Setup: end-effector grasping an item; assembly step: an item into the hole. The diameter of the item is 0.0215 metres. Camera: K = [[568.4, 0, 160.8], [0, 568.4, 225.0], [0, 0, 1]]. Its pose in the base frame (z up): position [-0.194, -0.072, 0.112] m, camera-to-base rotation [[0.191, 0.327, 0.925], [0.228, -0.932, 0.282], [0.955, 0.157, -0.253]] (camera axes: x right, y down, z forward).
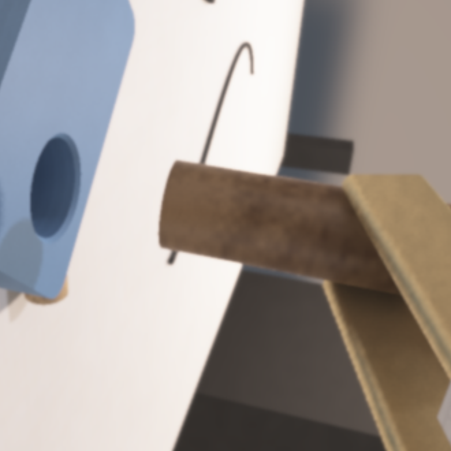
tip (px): (170, 204)
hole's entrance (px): (57, 188)
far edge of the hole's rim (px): (77, 191)
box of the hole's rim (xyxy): [32, 138, 79, 238]
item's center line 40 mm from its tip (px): (343, 235)
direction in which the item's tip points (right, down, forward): [-0.96, -0.18, 0.19]
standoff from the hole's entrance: 30.1 mm
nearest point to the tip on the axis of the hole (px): (171, 206)
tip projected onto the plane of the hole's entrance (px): (55, 186)

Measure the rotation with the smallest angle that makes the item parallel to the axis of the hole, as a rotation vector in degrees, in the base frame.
[0, -4, 0]

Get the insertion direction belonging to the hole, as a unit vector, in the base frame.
[0.00, 0.00, -1.00]

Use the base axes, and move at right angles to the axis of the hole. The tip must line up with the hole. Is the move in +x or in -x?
+x

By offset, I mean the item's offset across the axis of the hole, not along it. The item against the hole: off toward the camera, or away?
toward the camera

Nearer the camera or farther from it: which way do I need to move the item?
Farther from it.

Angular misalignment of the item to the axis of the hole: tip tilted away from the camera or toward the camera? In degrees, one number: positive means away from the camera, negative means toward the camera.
-3

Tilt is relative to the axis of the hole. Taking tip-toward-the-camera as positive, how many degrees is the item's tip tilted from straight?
3 degrees
